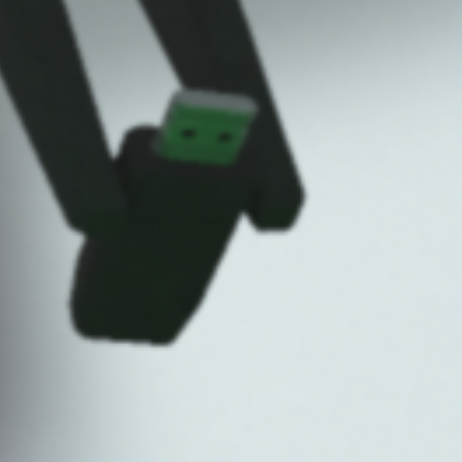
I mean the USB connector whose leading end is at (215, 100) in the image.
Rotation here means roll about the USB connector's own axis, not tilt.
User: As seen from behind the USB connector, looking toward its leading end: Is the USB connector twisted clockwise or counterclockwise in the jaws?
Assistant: counterclockwise
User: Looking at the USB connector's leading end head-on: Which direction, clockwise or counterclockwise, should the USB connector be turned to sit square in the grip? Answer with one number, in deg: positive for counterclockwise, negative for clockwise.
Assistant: 8
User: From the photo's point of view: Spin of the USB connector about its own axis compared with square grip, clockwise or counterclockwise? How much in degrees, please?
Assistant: 8° clockwise
